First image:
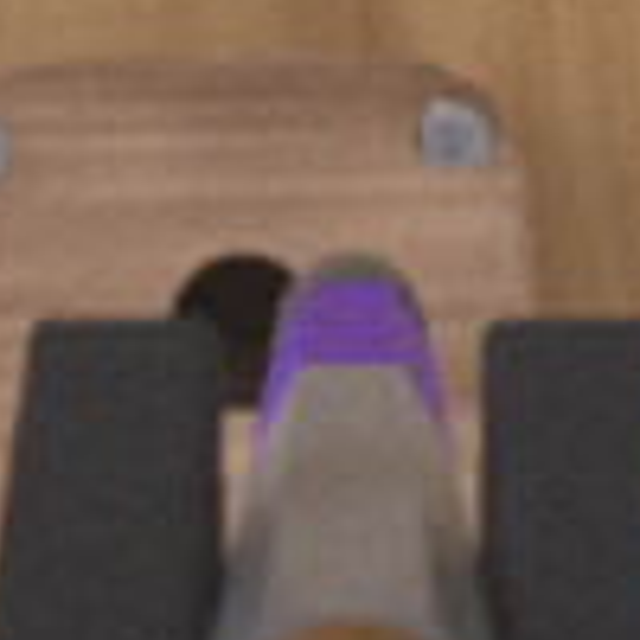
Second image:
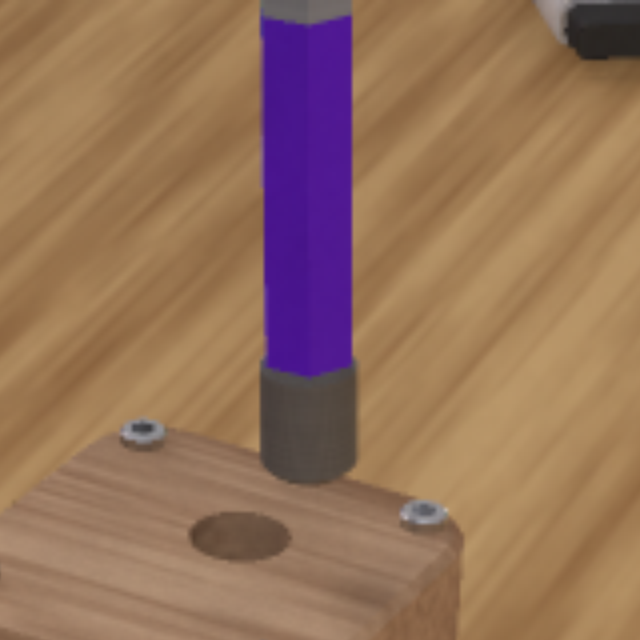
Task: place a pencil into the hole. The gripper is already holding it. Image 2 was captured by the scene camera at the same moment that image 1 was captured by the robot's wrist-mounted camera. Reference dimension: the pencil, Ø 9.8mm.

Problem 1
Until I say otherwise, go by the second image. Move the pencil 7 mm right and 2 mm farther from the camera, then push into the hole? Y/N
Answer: No. That move goes the wrong way. Tilt the pencil's tail end 3 degrees right, pivoting on its leading end. Move the pencil 7 mm left and 2 mm farther from the camera. Then push it straight in.
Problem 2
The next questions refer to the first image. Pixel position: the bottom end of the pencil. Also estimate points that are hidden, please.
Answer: (351, 329)
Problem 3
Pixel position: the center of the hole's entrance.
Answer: (242, 332)
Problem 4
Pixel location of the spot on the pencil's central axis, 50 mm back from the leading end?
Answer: (351, 464)
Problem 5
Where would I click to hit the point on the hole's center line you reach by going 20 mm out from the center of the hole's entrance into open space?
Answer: (244, 370)
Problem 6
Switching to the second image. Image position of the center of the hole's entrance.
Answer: (240, 536)
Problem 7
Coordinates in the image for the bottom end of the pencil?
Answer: (309, 467)
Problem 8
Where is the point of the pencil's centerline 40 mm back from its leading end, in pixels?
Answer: (306, 91)
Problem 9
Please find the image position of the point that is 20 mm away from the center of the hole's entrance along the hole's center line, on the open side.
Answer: (245, 360)
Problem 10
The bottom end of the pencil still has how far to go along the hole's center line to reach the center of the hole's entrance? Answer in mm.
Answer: 10 mm
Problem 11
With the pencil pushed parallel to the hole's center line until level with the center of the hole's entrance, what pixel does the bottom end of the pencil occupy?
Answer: (305, 550)
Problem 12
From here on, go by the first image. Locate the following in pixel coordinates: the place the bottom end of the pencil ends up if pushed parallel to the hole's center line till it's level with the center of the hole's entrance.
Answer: (345, 313)
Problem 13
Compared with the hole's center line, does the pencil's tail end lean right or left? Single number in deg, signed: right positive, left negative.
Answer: -3
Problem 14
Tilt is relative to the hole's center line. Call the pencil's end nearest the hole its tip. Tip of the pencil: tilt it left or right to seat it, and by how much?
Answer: Left by 3°
